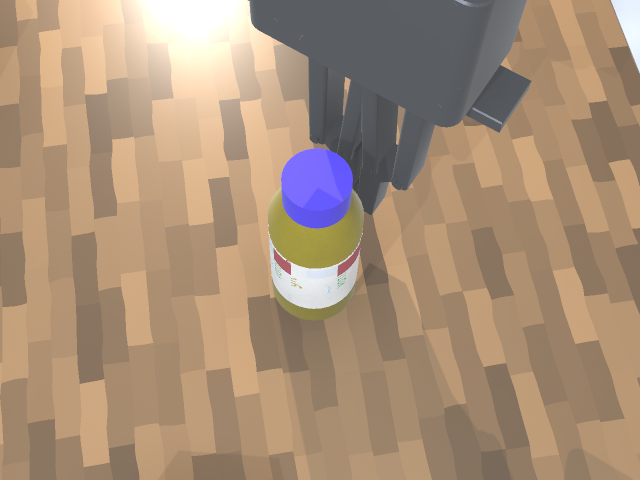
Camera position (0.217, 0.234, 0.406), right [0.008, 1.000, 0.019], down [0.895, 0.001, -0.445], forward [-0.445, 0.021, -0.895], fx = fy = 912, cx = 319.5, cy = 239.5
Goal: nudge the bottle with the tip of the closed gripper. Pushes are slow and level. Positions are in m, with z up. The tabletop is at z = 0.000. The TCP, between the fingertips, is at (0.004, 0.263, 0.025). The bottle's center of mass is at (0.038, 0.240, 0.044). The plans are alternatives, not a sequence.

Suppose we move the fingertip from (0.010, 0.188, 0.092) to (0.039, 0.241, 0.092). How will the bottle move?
It starts to tip over.

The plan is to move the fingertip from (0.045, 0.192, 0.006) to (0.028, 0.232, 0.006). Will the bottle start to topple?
No.
